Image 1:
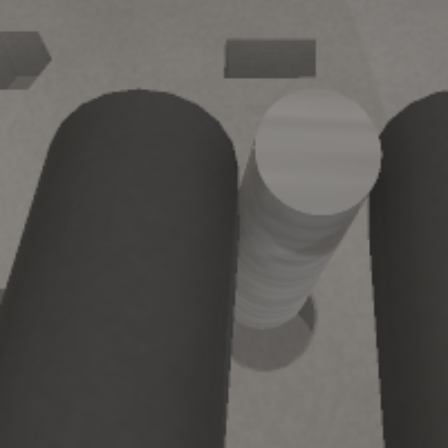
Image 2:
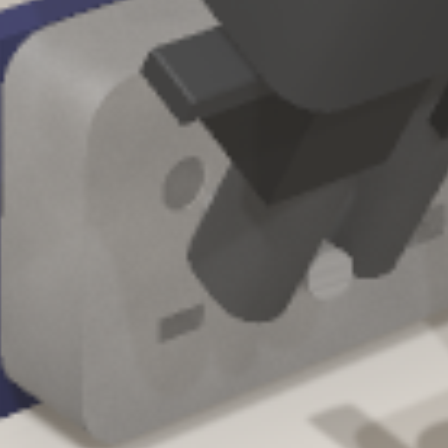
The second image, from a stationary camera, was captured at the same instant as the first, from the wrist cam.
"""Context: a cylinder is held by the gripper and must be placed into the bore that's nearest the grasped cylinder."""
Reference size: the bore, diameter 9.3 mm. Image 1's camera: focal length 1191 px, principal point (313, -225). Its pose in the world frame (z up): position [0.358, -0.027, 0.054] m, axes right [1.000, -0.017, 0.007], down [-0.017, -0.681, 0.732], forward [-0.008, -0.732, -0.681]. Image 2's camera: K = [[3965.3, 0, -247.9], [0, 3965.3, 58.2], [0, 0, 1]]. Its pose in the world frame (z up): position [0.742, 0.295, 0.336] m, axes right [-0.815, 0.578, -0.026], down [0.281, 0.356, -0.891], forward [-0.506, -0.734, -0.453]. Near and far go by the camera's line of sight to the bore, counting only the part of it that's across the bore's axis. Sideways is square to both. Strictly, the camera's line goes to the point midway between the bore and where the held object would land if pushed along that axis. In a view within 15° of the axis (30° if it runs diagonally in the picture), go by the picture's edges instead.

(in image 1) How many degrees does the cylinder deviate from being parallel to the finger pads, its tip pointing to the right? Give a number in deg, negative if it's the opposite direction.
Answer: -8.3
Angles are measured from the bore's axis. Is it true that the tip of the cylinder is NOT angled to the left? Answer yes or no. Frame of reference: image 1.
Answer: no
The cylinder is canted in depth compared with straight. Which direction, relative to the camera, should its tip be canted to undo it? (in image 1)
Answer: Toward the camera
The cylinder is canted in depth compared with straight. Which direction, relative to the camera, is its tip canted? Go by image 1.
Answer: Away from the camera
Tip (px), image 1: (262, 276)
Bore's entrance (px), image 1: (265, 315)
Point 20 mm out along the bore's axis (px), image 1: (258, 229)
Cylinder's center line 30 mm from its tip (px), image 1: (313, 161)
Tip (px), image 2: (223, 207)
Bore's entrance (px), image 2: (184, 184)
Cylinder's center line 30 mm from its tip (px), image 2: (322, 270)
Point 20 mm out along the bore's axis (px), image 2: (263, 231)
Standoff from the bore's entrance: 9.9 mm
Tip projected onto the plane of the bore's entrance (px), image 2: (184, 184)
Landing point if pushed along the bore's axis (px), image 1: (265, 315)
